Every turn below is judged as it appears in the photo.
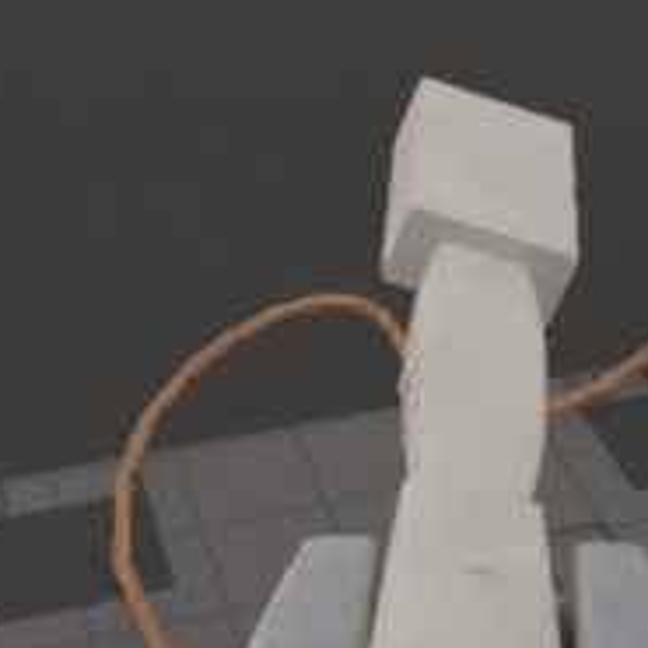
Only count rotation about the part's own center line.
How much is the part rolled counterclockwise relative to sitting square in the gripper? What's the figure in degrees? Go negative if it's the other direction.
-19
